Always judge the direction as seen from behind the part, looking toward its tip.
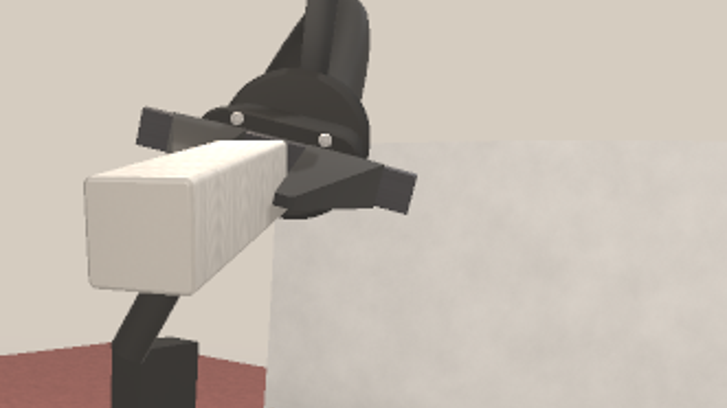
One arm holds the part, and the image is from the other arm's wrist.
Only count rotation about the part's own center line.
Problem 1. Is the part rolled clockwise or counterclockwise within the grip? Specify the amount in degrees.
14° clockwise
